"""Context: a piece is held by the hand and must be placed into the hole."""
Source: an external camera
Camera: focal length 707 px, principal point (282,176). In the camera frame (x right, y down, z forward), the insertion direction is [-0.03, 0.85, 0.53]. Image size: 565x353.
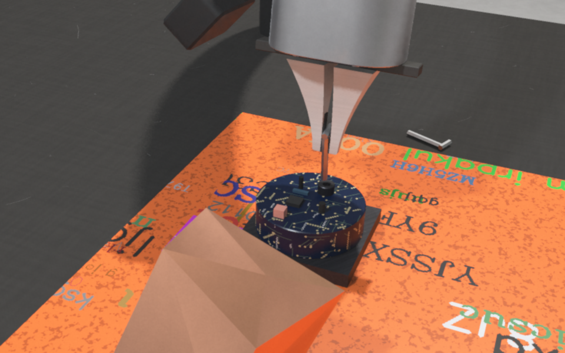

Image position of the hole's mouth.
(326,183)
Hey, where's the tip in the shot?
(324,178)
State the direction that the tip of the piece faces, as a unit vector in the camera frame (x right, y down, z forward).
[0.00, 0.80, 0.60]
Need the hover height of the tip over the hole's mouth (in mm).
6.3
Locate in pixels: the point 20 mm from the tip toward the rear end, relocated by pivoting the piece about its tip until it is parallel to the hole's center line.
(325,151)
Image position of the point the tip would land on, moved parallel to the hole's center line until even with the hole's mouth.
(323,187)
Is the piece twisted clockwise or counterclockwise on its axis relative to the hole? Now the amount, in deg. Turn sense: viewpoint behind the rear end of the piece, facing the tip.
Can't tell exactly from this view: somewhere between 16 degrees clockwise and 48 degrees counterclockwise. I'd look again from closer, or from another side.
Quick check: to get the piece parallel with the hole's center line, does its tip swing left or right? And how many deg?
1 degree left
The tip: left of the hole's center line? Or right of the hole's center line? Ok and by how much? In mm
1.7 mm left
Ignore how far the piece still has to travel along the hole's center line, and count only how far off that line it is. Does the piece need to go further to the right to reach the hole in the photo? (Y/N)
Y
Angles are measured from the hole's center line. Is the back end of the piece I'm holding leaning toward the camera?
Yes.
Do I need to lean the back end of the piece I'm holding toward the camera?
No.
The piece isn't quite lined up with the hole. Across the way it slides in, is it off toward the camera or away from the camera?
toward
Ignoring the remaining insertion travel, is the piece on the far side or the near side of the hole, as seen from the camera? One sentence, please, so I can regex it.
It is on the near side.
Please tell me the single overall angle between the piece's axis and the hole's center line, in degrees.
5
